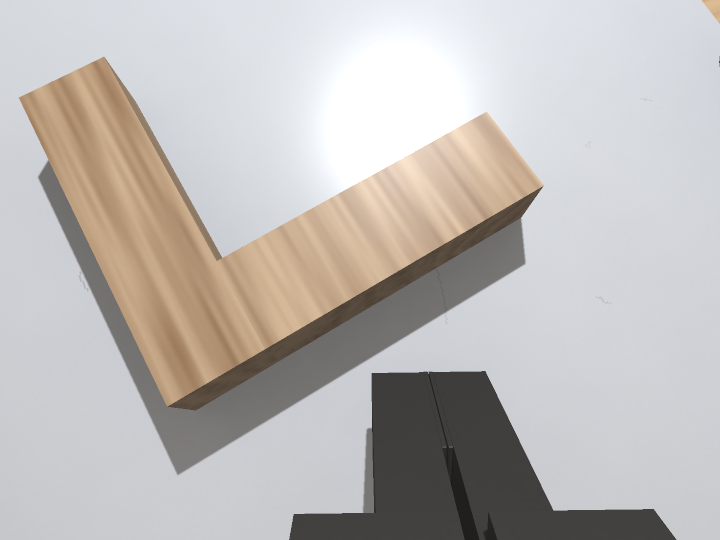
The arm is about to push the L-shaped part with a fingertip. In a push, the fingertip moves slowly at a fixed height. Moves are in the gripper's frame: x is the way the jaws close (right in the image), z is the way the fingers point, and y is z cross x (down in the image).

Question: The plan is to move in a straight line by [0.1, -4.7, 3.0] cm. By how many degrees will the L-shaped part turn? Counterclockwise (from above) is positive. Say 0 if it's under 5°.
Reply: 27

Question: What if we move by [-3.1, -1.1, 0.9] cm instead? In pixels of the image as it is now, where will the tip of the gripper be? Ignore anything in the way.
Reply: [295, 354]

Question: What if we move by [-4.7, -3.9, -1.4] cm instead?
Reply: [190, 272]

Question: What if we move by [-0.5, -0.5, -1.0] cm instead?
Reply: [407, 417]

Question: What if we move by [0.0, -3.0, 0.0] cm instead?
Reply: [429, 288]
